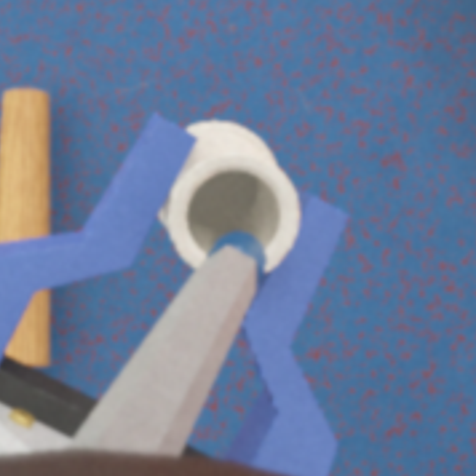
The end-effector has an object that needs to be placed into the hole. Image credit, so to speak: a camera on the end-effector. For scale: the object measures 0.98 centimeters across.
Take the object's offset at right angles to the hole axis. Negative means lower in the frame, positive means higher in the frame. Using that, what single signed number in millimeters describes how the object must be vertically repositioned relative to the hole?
+5.8 mm
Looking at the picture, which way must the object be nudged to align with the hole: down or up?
Up
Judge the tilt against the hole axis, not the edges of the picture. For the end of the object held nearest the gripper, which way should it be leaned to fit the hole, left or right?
right
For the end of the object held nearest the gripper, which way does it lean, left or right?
left
